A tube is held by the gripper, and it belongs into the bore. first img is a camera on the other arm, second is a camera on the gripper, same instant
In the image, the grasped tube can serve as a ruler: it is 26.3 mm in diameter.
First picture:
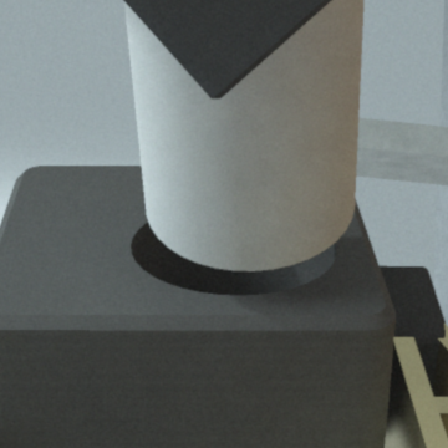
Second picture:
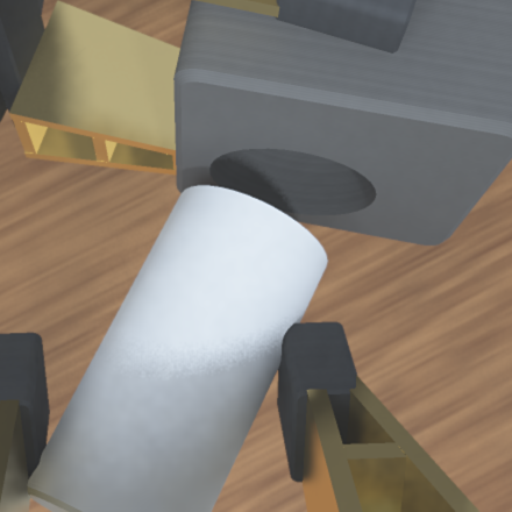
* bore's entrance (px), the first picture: [233, 245]
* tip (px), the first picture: [249, 200]
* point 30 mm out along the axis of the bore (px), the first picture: [237, 26]
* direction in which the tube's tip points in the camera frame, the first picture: [0.06, 0.79, 0.61]
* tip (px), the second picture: [252, 231]
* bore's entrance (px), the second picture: [291, 184]
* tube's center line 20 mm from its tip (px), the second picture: [198, 337]
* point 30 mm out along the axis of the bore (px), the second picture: [259, 361]
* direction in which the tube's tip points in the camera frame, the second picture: [0.45, -0.83, 0.32]
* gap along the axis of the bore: 9 mm
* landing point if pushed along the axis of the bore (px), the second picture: [261, 182]
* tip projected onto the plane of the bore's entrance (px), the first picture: [247, 262]

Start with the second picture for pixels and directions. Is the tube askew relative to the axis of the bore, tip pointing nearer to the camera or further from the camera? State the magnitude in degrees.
4 degrees further

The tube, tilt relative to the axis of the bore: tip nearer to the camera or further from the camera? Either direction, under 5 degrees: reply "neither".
neither

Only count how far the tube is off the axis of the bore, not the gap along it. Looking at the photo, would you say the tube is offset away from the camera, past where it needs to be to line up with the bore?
Yes

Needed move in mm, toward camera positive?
2 mm

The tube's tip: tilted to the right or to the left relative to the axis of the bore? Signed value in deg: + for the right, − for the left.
15

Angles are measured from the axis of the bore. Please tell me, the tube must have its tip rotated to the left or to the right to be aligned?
To the left.
